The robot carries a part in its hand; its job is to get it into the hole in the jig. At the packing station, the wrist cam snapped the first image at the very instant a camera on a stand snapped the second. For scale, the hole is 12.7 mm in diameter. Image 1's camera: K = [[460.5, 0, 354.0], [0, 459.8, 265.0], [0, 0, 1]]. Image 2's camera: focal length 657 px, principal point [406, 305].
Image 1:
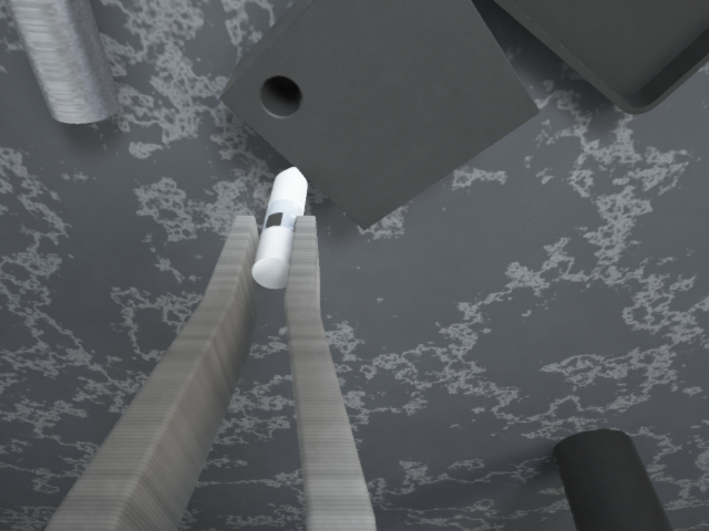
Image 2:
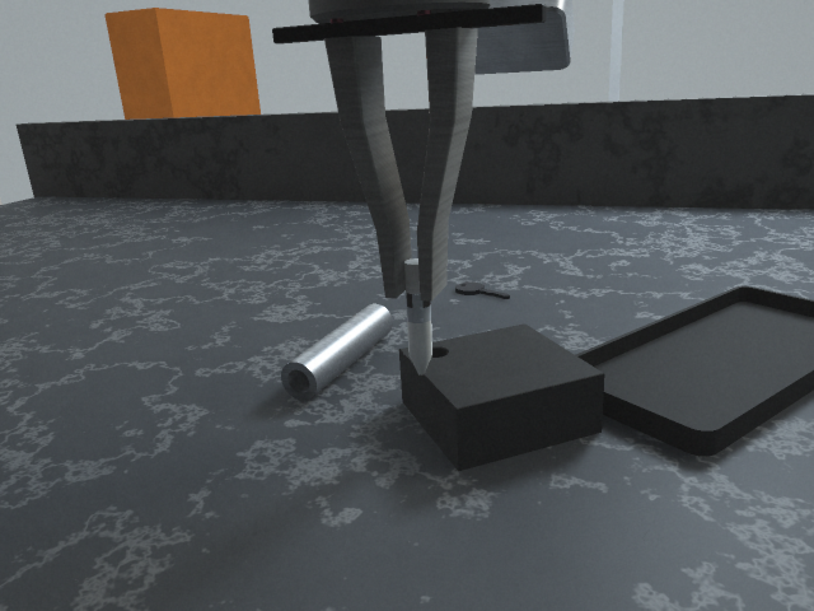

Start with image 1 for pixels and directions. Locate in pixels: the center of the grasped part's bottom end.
[293, 170]
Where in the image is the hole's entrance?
[280, 97]
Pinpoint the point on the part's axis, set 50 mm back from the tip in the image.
[275, 263]
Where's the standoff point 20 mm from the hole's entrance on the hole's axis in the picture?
[272, 127]
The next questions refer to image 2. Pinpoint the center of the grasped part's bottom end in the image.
[421, 374]
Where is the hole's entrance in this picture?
[435, 352]
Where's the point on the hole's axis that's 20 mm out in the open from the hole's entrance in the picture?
[433, 314]
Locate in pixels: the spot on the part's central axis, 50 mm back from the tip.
[417, 270]
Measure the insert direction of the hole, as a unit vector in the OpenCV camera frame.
[0.06, 0.94, 0.34]
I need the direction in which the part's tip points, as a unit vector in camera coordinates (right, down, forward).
[0.04, 0.95, 0.30]
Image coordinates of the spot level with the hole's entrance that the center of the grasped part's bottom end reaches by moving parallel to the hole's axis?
[421, 374]
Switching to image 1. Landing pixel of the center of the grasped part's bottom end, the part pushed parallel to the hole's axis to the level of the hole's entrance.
[293, 169]
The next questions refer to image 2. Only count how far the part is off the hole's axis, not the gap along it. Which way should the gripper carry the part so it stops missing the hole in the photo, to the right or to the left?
It should carry it to the right.
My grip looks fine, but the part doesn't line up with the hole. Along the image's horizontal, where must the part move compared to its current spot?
To the right of it.
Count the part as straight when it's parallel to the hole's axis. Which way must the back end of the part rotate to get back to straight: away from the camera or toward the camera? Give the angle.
Toward the camera, 2°
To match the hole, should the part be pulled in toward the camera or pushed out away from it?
Pushed out
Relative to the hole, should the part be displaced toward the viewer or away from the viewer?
Away from the viewer
